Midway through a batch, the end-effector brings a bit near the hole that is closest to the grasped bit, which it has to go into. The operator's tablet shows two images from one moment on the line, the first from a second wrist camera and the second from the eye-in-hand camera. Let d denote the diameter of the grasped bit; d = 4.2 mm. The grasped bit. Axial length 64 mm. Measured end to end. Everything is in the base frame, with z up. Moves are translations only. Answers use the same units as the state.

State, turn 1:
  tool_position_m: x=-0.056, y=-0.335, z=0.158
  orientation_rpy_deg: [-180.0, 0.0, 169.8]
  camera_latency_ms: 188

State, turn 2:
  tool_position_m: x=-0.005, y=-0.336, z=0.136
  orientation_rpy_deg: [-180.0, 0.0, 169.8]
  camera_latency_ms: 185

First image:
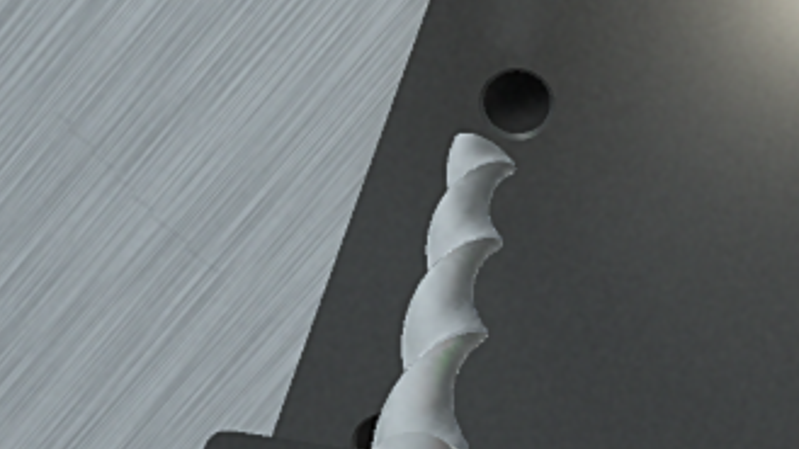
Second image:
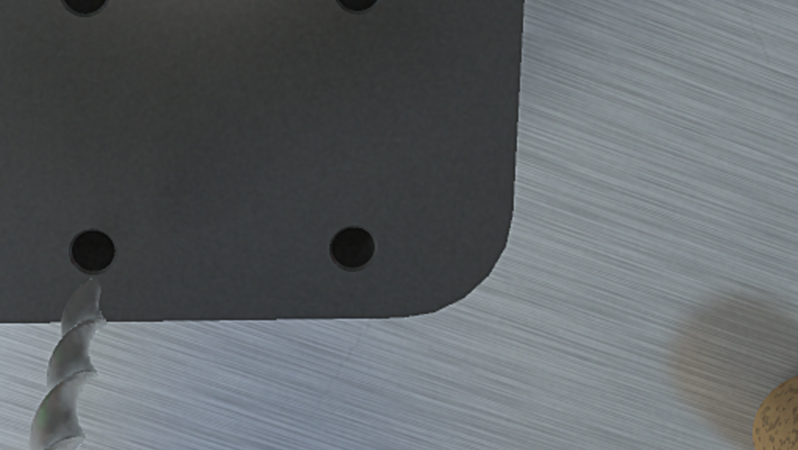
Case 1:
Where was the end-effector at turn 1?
x=-0.056, y=-0.335, z=0.158
